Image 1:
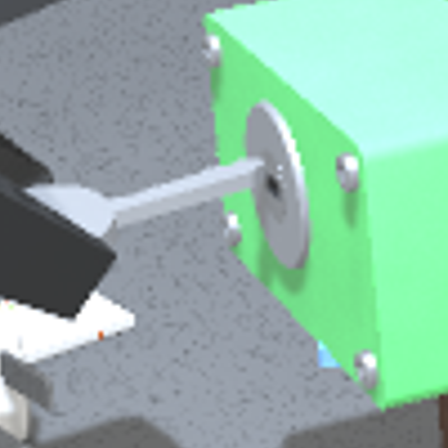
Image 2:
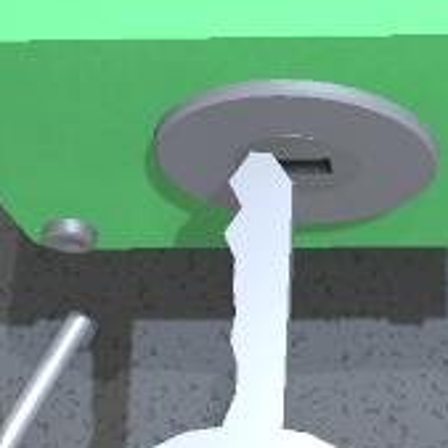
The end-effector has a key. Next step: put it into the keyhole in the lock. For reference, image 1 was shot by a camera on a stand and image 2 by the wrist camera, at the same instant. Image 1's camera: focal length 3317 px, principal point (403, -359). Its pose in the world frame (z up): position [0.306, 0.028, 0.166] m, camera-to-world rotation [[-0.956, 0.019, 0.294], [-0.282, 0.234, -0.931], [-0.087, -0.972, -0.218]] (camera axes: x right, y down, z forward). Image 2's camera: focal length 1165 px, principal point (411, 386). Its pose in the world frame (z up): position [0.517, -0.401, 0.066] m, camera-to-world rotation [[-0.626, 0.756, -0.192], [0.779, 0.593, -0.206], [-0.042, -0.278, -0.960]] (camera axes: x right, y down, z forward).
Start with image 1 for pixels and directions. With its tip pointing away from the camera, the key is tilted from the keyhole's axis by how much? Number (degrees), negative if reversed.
-2

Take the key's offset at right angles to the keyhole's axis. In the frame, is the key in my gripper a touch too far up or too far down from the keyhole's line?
up

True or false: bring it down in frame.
True

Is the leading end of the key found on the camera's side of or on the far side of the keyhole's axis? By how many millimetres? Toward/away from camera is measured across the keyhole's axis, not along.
2 mm to the far side

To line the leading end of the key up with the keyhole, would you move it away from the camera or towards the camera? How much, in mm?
2 mm towards

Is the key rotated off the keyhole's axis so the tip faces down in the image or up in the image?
up

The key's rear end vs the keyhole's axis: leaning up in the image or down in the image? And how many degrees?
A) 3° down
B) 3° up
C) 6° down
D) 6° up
A
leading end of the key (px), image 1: (264, 167)
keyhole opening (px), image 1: (272, 186)
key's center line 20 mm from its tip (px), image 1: (148, 201)
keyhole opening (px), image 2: (297, 166)
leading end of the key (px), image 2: (262, 158)
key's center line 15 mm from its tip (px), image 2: (255, 308)
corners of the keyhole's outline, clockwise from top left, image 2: (260, 158), (329, 158), (333, 173), (266, 174)
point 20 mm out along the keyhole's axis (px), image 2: (289, 362)
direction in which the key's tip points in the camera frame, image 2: [0.01, -0.98, 0.22]
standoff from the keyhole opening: 0 mm
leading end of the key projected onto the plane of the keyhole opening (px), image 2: (262, 155)
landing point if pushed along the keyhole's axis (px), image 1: (265, 167)
